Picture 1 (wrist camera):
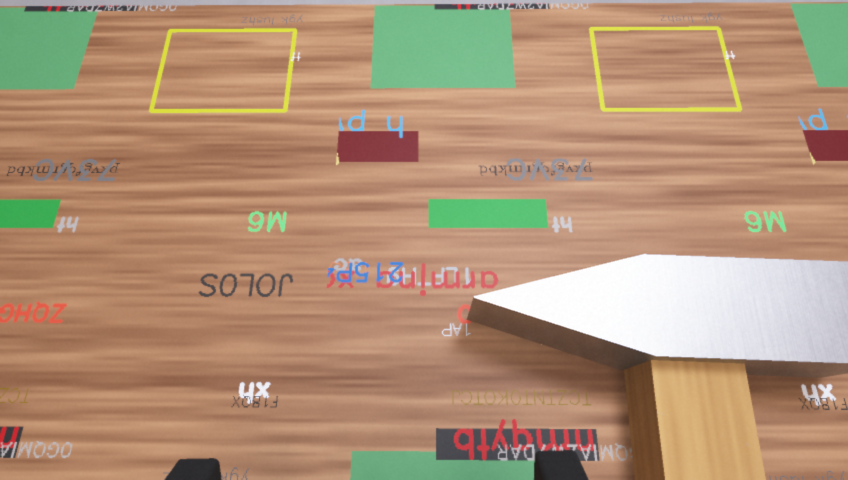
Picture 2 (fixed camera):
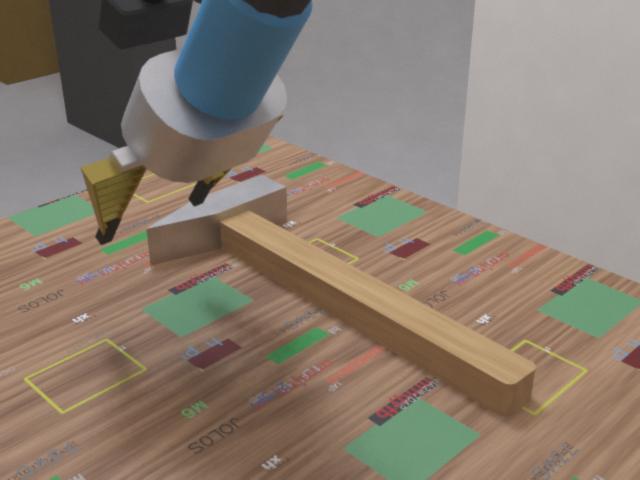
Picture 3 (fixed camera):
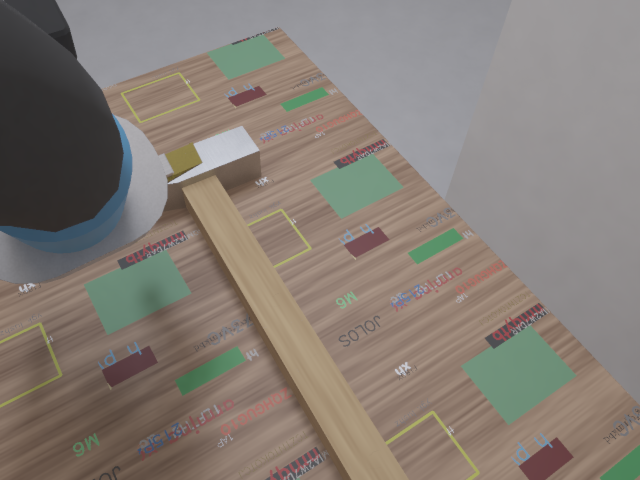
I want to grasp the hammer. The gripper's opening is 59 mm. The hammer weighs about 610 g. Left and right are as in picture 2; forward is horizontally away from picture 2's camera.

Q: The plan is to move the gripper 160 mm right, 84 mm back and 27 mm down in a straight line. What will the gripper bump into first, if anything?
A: Nothing
